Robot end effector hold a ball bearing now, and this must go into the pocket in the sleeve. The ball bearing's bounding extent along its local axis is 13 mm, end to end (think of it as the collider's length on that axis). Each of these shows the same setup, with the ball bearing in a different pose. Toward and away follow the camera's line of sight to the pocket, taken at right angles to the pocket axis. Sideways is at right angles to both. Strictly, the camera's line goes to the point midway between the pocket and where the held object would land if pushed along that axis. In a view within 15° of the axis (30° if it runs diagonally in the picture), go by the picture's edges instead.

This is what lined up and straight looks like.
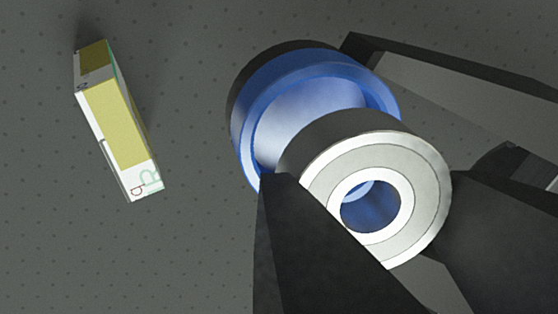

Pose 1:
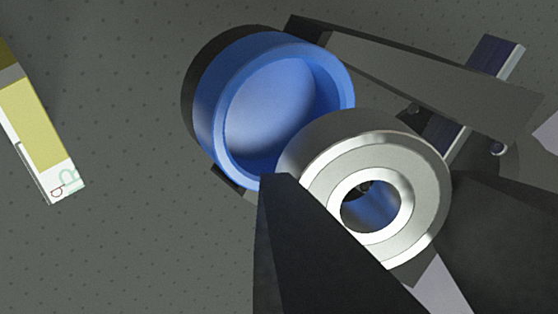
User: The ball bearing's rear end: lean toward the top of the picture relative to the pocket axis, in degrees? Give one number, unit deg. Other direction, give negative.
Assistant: -8.2
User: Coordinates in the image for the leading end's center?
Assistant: (347, 177)
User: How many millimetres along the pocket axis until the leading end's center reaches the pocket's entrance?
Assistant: 27 mm

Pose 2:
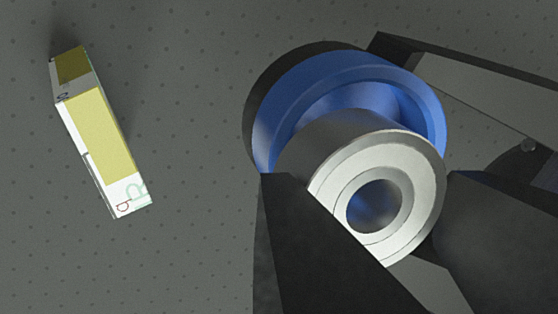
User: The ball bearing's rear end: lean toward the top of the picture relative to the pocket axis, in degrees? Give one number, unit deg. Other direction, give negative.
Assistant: 4.4
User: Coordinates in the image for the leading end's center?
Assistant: (339, 178)
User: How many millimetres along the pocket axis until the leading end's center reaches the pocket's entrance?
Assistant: 4 mm

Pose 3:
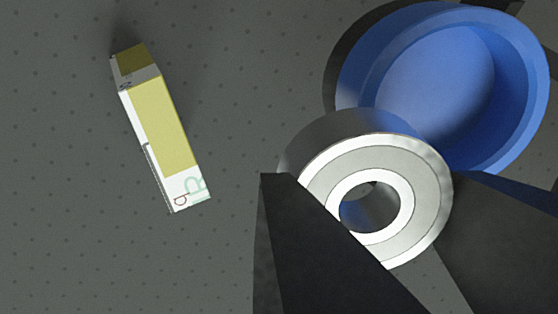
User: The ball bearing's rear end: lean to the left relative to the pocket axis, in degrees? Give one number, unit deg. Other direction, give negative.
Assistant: 3.1
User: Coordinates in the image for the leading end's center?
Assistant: (350, 176)
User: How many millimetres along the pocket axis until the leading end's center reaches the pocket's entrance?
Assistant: 3 mm

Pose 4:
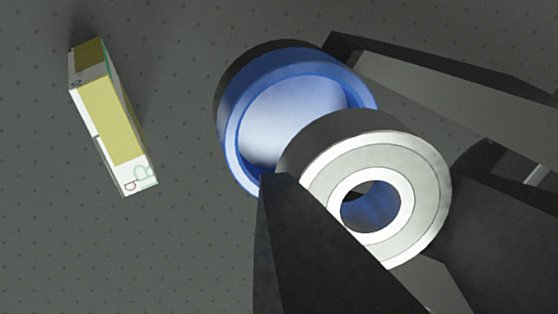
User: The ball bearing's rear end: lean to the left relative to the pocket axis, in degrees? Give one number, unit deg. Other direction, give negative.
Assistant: 0.2
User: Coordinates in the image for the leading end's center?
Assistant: (347, 177)
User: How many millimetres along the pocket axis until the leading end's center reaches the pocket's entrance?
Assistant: 25 mm

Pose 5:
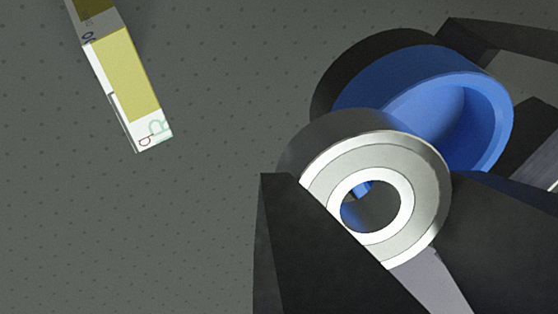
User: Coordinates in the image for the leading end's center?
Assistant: (347, 177)
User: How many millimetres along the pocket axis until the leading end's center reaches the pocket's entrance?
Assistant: 10 mm

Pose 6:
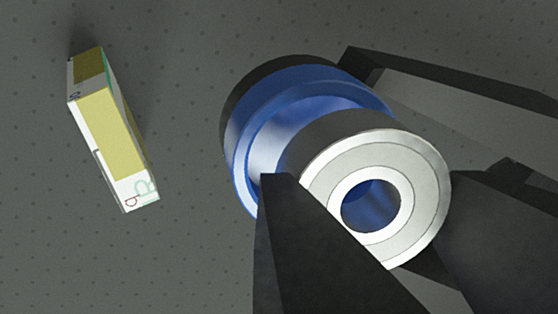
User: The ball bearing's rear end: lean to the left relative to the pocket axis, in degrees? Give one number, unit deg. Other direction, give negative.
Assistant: -1.0
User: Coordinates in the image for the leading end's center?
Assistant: (346, 178)
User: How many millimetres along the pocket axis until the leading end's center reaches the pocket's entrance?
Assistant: 12 mm

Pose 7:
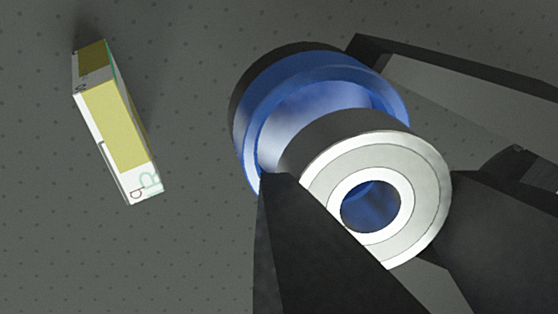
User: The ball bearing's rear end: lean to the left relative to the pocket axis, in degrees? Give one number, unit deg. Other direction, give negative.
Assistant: 0.1
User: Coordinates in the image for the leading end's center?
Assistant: (347, 177)
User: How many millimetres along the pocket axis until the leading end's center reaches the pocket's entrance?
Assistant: 15 mm
